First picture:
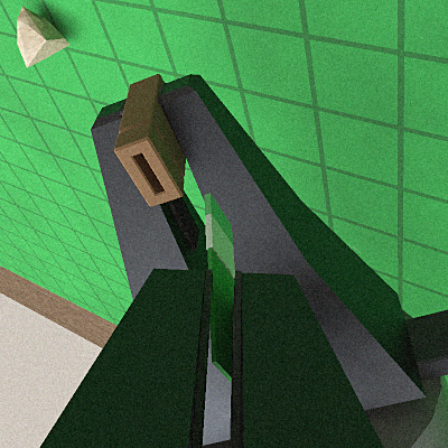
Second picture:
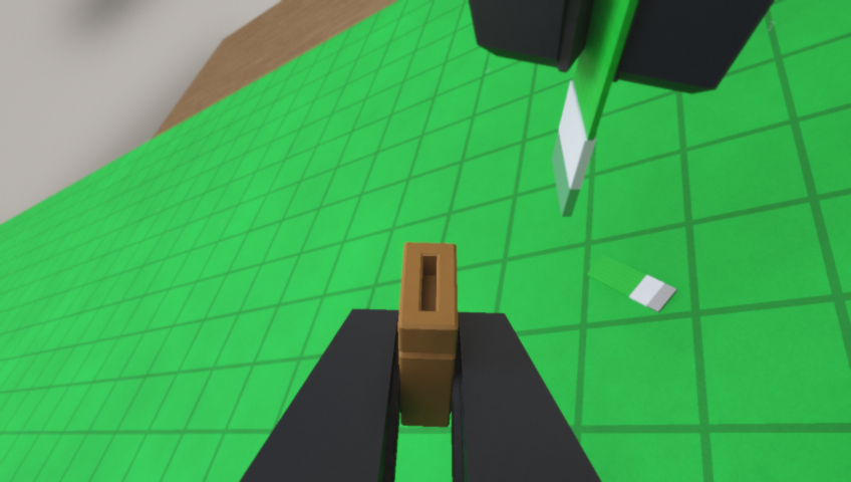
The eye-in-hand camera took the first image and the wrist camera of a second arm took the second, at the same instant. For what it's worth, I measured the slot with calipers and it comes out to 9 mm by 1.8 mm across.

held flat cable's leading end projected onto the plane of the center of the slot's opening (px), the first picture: (219, 152)
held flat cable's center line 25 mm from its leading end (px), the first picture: (226, 362)
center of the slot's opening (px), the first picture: (149, 174)
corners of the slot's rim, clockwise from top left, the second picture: (423, 254), (437, 254), (436, 309), (420, 309)
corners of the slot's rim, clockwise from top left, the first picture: (132, 157), (141, 153), (164, 191), (156, 194)
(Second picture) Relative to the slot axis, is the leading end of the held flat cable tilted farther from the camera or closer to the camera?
farther
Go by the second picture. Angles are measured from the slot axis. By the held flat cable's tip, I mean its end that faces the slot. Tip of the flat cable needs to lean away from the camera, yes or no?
No
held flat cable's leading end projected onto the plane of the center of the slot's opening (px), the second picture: (538, 285)
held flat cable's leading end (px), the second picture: (561, 186)
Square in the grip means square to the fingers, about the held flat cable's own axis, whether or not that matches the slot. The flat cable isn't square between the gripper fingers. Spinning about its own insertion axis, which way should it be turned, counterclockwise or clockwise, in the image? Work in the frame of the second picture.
clockwise
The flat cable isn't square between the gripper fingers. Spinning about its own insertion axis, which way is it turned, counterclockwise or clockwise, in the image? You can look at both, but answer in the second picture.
counterclockwise
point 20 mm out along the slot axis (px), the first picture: (136, 255)
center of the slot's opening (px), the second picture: (429, 280)
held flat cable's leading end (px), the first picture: (218, 210)
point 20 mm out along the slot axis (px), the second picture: (433, 142)
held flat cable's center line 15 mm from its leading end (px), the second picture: (596, 59)
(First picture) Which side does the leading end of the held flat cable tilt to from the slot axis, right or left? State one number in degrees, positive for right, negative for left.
-3.6
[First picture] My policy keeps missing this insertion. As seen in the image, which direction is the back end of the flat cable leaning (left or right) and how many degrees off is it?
Right, 3.6 degrees
